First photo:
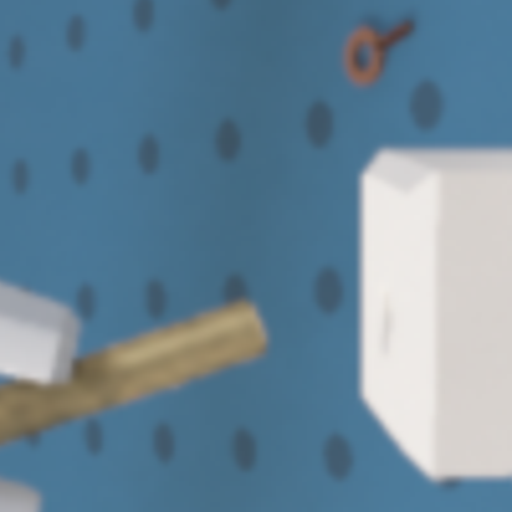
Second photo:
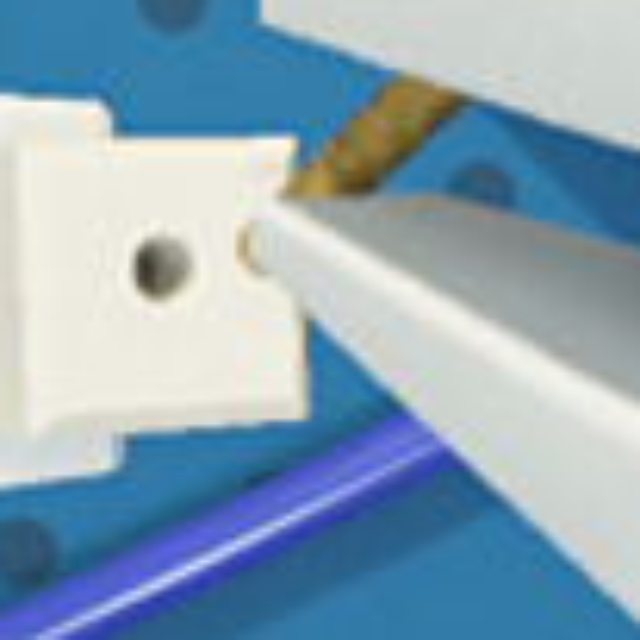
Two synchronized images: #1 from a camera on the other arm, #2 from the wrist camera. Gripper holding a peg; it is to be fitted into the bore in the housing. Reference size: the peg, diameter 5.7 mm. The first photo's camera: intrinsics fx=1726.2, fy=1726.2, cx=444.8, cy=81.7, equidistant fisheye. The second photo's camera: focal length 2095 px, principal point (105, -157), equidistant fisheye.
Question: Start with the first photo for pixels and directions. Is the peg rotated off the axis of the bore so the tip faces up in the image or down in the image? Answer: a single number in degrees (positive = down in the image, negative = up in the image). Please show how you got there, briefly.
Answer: Tip at (259, 325)
20 mm back along its center line: (68, 391)
If it were straight, that would be at (56, 326)
The difference has a component of 65.9 px down in the image
At about 10.18 px/mm, that's 65.9 / 10.18 = 6.5 mm
Its tail end leans asin(6.5 / 20) = 19° that way, so its tip points up in the image
So: -19
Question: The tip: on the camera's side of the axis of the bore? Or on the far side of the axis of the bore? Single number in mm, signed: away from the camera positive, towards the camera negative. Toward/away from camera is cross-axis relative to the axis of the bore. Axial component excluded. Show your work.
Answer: The first photo: tip at (259, 325), bore at (384, 318)
The second photo: tip at (262, 251), bore at (166, 270)
Let g be the gap along the axis, d the offset away from the first photo's camera, and s the offset downward in the first photo
s ≈ 0.5 mm
In the first photo it looks 12.4 mm out along the axis: 0.99 g + 0.16 d = 12.4
In the second photo it looks 8.9 mm out along the axis: 0.39 g + 0.91 d - 0.14 s = 8.9
Solving: g = 11.7 mm, d = 4.8 mm
So: +4.8
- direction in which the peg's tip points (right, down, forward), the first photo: [0.93, -0.32, 0.21]
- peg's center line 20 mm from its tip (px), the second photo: (350, 167)
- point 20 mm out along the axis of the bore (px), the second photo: (255, 265)
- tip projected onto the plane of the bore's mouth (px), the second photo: (210, 254)
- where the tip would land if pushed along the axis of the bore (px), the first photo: (376, 324)
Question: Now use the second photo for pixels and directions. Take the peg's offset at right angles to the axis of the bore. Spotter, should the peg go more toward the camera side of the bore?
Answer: Yes
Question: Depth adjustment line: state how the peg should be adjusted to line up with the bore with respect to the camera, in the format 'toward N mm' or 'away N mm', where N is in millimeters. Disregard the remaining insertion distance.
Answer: toward 4.7 mm
